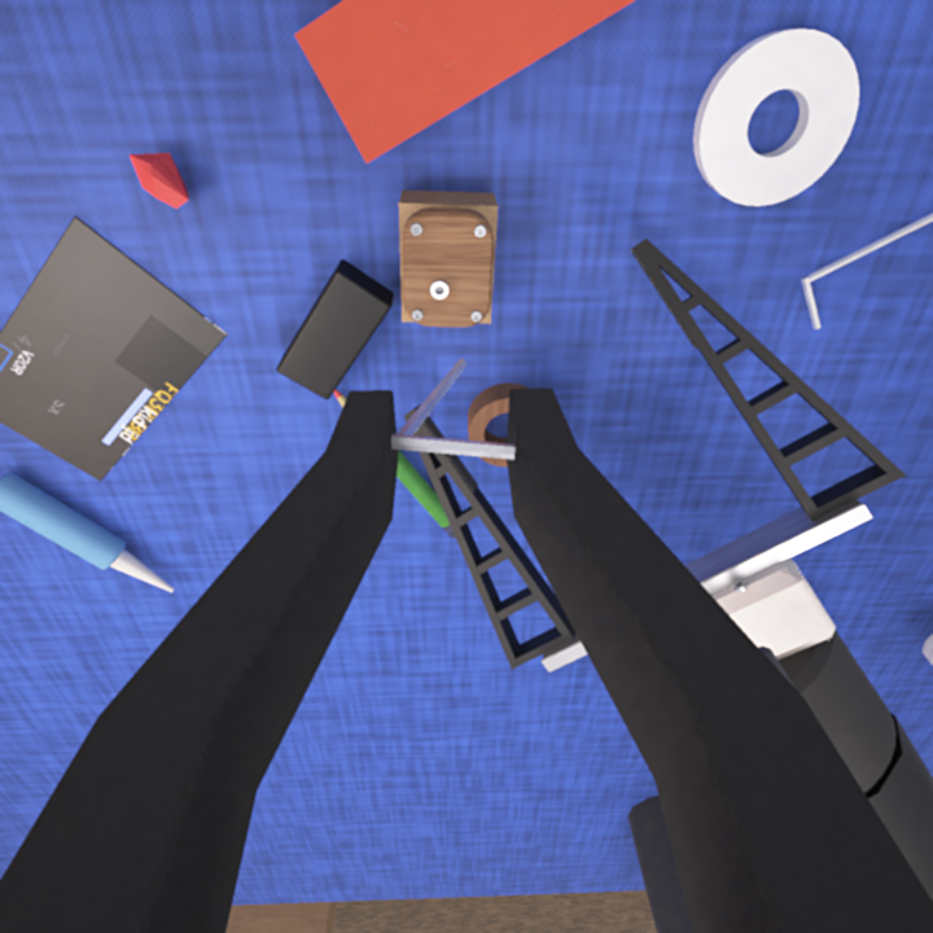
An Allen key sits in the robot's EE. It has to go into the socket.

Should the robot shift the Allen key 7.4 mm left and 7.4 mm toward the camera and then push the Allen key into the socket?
No. Swing the Allen key's tail end 12° right and 12° away from the camera, pivoting on its leading end. Then make that move, and push it straight in.
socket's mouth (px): (439, 290)
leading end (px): (462, 363)
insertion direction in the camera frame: [-0.03, -0.58, 0.81]
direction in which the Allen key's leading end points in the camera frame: [0.18, -0.39, 0.90]
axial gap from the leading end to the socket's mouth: 46.7 mm
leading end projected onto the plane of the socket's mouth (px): (459, 309)
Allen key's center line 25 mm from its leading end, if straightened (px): (464, 402)
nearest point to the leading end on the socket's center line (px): (438, 342)
